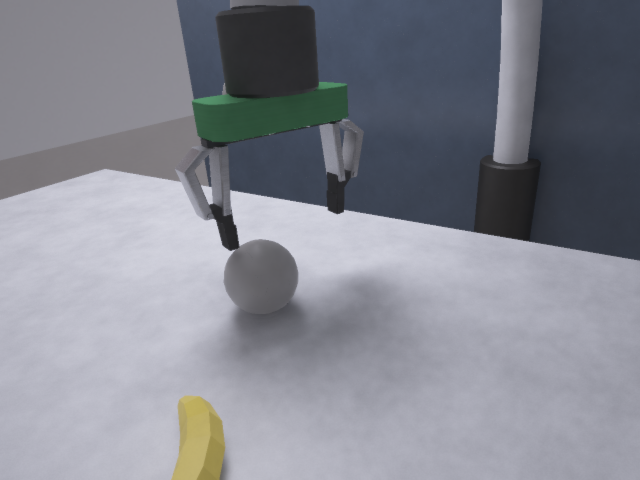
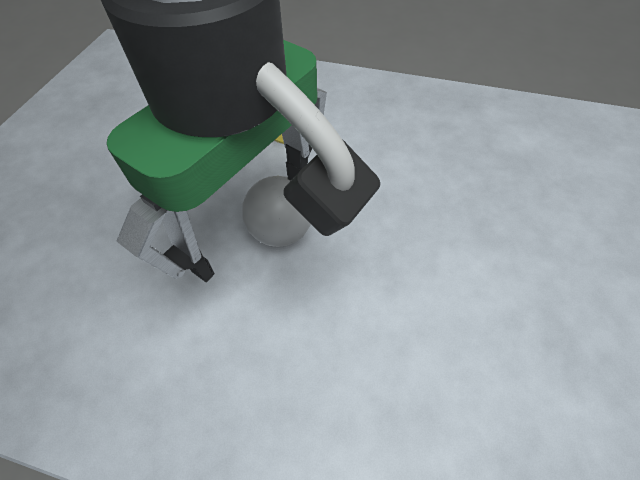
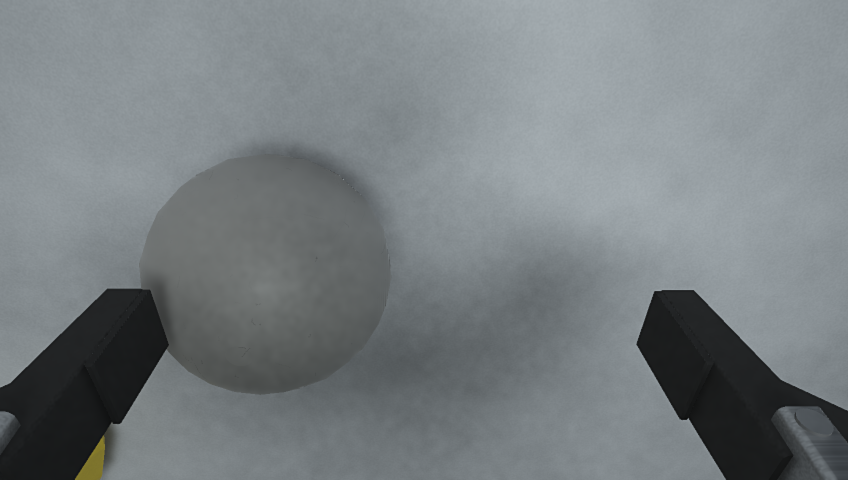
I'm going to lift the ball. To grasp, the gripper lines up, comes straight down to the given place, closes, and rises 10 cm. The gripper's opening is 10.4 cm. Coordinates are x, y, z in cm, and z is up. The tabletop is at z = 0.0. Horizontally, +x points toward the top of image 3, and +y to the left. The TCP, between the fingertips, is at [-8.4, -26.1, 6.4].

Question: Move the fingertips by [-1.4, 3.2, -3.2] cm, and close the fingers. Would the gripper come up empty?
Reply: No

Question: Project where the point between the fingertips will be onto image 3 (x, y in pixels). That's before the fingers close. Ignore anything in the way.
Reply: [294, 284]

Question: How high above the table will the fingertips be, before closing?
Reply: 3.3 cm

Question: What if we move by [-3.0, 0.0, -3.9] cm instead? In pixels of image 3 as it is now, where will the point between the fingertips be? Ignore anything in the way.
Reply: [409, 310]

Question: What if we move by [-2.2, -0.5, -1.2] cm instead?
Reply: [428, 351]

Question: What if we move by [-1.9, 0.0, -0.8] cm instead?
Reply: [408, 356]

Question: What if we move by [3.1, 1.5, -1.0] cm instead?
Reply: [327, 166]

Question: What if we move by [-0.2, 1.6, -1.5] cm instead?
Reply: [343, 284]

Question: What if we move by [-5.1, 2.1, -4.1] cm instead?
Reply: [347, 355]
